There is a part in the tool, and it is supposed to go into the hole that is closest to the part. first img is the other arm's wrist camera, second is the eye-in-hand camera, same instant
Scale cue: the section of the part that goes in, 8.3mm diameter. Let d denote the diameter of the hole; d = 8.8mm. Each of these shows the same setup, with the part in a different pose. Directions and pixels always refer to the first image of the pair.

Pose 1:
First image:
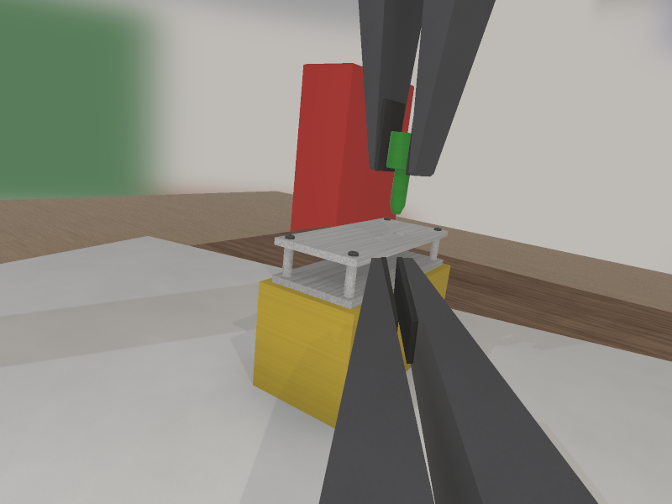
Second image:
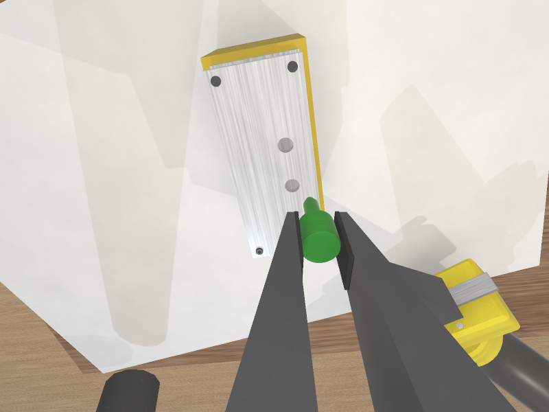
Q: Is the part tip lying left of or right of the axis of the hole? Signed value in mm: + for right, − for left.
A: 6.7

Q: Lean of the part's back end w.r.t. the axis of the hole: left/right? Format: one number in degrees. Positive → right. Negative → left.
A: 0.4

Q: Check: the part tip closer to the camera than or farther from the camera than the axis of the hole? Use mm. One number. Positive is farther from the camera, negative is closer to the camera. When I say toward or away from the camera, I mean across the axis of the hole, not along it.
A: -5.7

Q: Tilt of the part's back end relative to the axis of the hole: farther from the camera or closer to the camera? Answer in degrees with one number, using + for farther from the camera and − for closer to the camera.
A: -1.4

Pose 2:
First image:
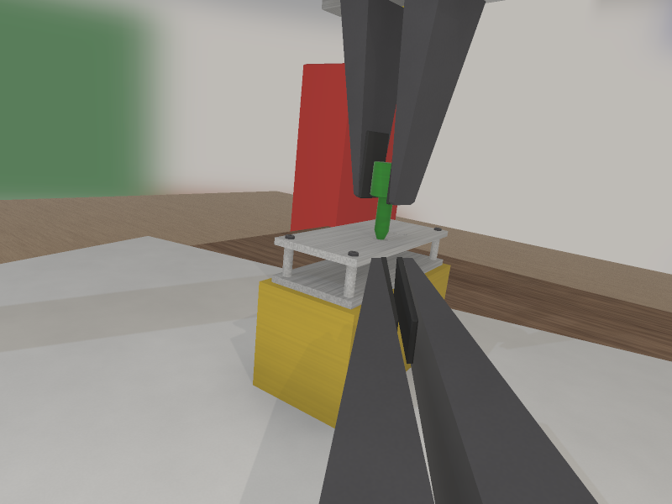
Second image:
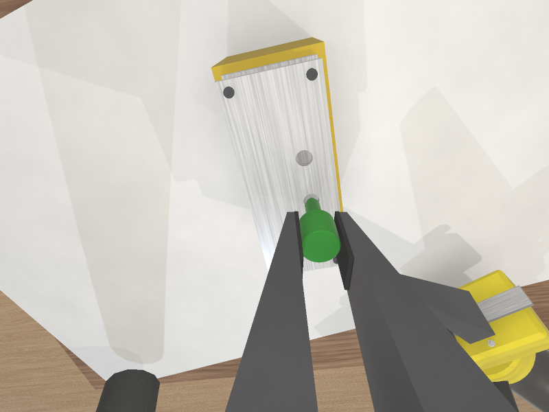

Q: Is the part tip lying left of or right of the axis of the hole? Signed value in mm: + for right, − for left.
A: 0.0

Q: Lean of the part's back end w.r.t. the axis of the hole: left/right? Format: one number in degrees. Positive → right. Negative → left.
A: 0.0

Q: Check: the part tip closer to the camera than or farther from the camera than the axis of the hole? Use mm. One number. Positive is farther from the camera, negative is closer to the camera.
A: 0.0

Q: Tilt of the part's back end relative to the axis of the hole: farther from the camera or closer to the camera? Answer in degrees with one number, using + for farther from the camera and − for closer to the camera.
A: 0.0

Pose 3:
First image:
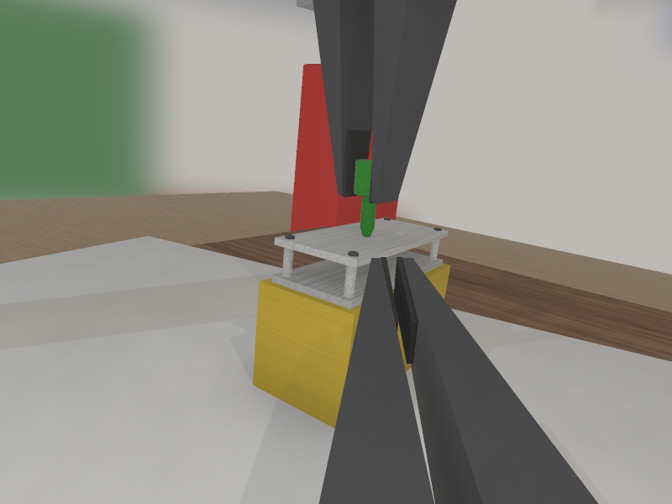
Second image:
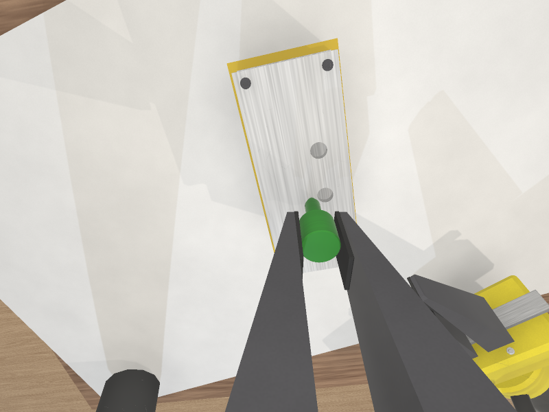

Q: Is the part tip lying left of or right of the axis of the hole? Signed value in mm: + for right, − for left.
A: -8.0

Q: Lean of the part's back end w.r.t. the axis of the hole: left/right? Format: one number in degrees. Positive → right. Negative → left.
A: -2.6

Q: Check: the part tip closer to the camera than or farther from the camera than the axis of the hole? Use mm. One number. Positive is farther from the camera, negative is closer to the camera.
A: 2.1

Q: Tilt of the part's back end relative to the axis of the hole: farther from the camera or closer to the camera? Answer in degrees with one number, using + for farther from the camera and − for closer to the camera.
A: -3.3

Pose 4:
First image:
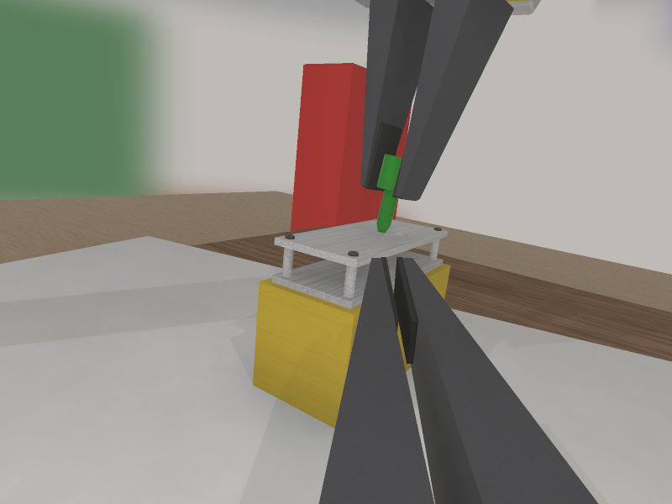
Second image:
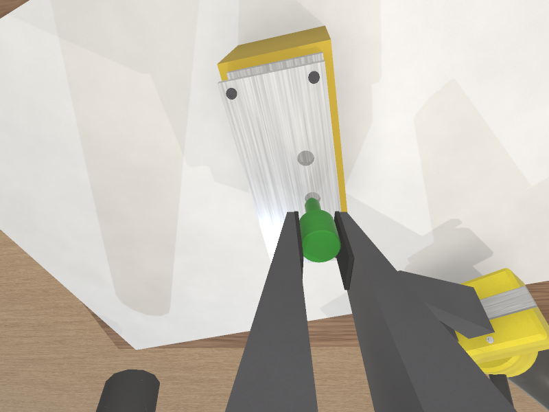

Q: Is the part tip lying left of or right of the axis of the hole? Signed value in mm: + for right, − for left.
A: 0.1

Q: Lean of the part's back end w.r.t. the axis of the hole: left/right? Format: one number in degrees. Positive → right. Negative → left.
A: 6.8

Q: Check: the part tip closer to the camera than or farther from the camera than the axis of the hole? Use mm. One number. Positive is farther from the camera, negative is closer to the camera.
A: 1.3

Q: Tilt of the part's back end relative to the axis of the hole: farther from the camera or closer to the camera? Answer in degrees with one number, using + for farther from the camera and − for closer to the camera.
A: 1.2

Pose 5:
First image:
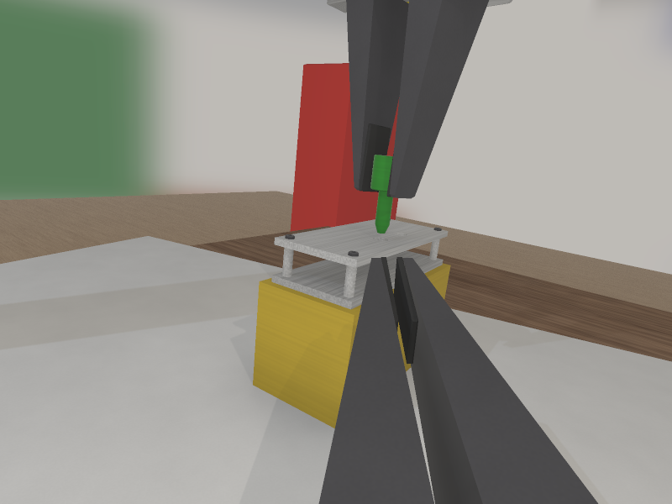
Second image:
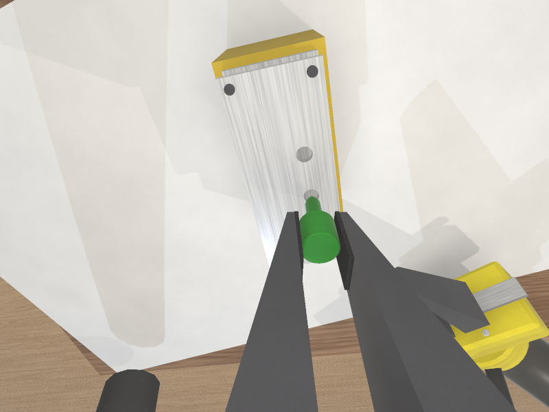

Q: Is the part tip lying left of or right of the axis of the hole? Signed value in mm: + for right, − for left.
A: -0.1

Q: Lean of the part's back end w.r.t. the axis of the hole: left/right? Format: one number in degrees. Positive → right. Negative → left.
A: -0.4

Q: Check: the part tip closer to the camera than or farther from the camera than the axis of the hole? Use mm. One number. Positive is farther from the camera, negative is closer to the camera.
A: 0.0

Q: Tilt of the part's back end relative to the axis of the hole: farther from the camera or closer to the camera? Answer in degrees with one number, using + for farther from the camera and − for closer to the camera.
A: 0.0
